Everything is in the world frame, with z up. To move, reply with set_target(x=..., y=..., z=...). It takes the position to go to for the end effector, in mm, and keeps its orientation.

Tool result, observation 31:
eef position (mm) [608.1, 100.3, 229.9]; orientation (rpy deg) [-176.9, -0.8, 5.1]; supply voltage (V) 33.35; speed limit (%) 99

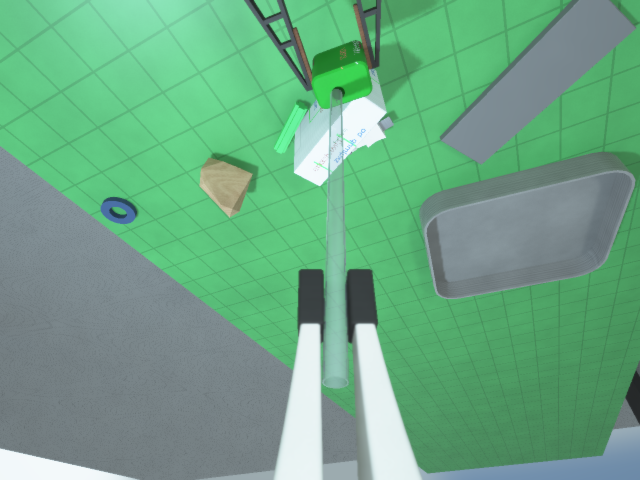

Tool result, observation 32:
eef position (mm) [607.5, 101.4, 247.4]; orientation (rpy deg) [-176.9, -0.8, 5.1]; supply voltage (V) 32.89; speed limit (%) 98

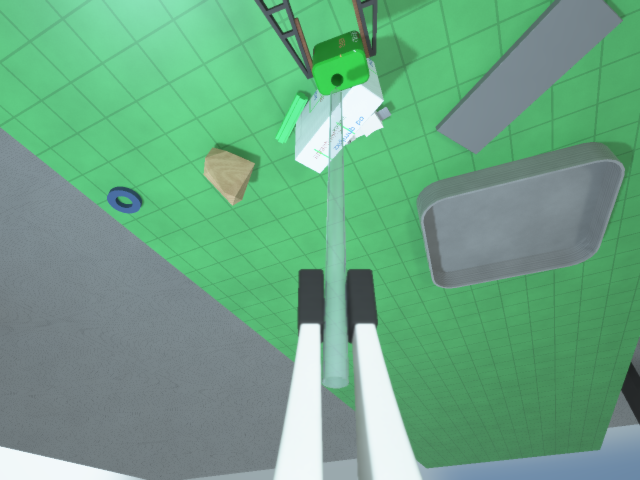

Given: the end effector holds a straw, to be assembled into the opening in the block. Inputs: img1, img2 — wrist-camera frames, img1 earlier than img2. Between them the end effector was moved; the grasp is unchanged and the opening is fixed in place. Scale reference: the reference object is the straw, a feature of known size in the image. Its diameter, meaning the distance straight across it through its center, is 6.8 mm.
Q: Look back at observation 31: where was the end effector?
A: [608.1, 100.3, 229.9]
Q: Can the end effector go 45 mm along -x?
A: set_target(x=562.5, y=101.4, z=247.4)
